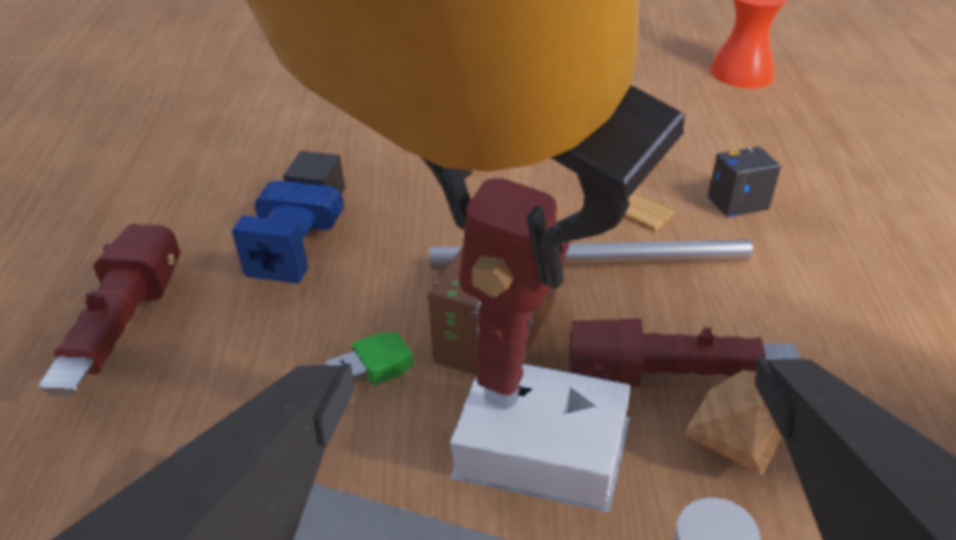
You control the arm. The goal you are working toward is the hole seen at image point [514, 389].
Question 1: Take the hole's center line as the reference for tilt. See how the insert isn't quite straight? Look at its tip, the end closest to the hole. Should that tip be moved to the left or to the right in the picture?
Right
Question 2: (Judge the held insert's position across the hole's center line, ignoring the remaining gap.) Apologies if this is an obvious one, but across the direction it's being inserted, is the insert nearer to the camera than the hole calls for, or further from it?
nearer
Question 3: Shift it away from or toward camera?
Away
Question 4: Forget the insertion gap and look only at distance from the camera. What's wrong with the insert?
Too close to the camera.
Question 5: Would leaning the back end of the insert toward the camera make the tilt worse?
Yes
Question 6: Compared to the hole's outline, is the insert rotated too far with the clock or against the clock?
with
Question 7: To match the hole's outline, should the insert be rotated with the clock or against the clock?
against
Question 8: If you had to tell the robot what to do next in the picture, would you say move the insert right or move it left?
I'd say move it right.
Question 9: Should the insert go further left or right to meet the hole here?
right
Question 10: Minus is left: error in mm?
-5.5 mm
